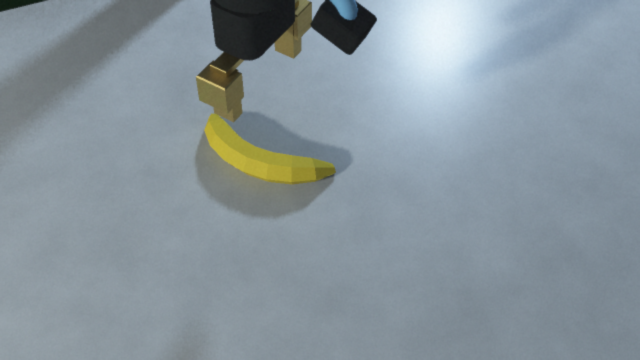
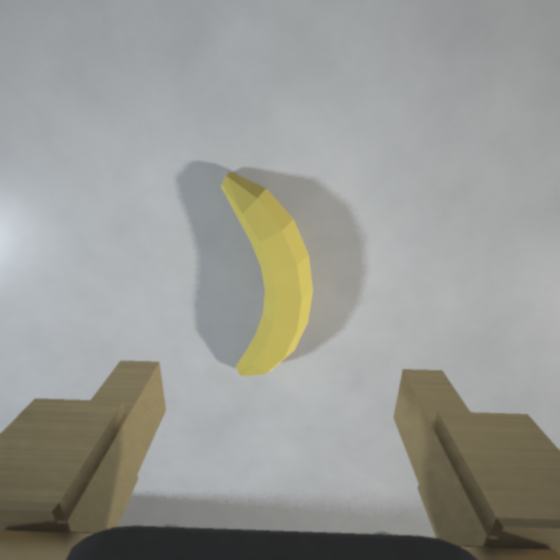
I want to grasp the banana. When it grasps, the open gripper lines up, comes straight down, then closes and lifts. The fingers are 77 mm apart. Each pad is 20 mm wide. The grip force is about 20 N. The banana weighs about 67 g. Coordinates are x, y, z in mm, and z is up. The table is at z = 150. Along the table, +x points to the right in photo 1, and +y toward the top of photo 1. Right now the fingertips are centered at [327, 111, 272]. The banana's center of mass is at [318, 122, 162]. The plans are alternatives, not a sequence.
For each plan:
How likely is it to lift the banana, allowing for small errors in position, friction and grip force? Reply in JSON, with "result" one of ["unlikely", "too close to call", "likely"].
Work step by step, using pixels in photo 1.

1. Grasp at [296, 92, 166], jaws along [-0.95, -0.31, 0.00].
Open fingertips: [190, 187] and [270, 167]
Their height above the table: 16 mm
Way in: a finger hits the banana at [267, 153].
Answer: {"result": "unlikely"}

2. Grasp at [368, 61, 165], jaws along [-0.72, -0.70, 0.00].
Open fingertips: [276, 227] and [337, 180]
Their height above the table: 15 mm
Way in: clear.
Between the pads: nothing. They close 10 mm to the side of it.
Answer: {"result": "unlikely"}
